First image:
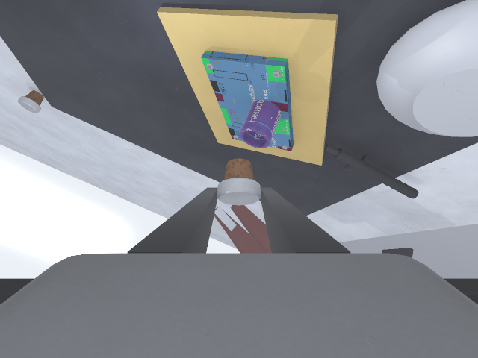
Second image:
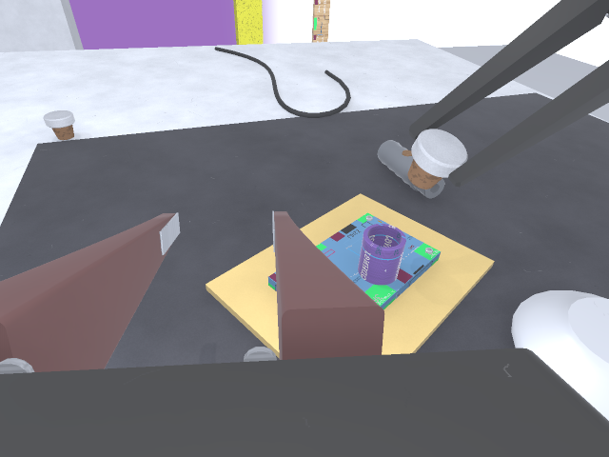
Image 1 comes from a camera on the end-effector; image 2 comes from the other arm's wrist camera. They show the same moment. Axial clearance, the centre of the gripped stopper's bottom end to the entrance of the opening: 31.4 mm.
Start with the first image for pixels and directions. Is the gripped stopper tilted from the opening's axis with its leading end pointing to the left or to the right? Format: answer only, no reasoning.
left

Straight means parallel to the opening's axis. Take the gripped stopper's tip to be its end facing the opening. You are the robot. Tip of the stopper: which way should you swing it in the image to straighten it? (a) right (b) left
a

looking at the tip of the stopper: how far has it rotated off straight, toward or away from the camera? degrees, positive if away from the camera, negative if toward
+4°

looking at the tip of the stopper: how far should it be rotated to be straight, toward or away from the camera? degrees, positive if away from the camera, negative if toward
-4°

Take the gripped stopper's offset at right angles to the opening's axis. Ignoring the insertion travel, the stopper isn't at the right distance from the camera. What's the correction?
Move it farther from the camera.

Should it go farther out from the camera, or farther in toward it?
Farther out from the camera, 18 mm.
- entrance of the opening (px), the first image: (254, 139)
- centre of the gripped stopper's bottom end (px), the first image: (239, 164)
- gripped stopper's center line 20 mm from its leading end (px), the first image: (239, 194)
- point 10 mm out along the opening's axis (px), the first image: (249, 150)
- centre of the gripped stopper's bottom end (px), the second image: (421, 178)
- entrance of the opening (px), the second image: (384, 236)
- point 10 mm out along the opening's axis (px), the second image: (387, 221)
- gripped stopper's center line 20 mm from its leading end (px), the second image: (440, 151)
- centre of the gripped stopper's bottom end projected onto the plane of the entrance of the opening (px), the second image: (409, 225)
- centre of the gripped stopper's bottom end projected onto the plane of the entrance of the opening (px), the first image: (255, 124)

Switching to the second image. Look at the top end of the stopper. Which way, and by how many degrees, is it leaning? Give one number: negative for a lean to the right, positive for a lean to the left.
-16°

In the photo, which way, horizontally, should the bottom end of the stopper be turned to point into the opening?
Right

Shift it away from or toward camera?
Toward
